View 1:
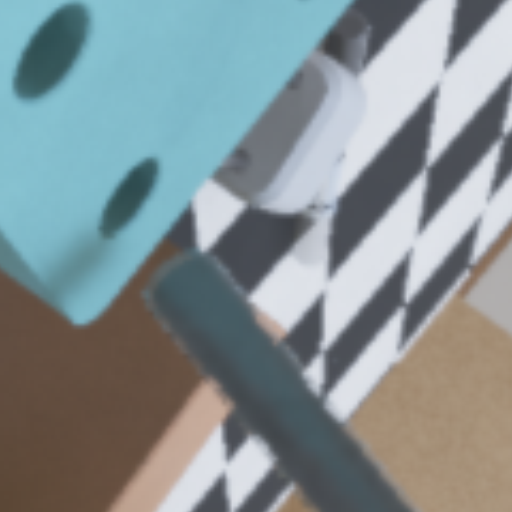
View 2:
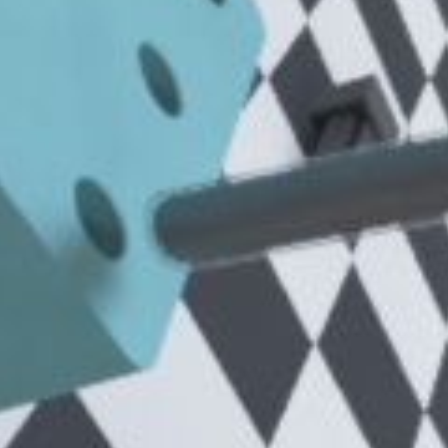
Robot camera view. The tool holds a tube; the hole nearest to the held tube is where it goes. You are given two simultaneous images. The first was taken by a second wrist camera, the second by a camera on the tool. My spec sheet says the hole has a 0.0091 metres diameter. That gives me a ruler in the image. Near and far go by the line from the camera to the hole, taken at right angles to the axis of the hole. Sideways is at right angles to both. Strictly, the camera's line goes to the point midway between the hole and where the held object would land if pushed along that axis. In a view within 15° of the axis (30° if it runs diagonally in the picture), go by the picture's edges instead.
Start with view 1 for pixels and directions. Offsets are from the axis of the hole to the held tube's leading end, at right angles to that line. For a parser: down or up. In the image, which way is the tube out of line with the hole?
down
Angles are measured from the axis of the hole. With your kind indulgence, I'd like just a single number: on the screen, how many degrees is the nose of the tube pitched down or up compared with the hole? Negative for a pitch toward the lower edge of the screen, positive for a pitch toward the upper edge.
+14.4°
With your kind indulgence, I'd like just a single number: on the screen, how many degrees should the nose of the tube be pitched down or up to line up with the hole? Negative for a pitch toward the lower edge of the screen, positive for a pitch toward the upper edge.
-14.4°
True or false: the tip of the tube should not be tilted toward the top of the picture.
True
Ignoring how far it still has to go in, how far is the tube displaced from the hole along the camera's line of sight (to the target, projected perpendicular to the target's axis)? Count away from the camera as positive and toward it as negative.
+1.6 mm
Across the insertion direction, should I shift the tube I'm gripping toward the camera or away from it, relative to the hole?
I should shift it toward the camera.
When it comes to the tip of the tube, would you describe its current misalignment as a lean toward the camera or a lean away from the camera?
Away
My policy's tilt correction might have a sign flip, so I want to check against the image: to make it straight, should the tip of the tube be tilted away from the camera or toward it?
The tip should be tilted toward the camera.
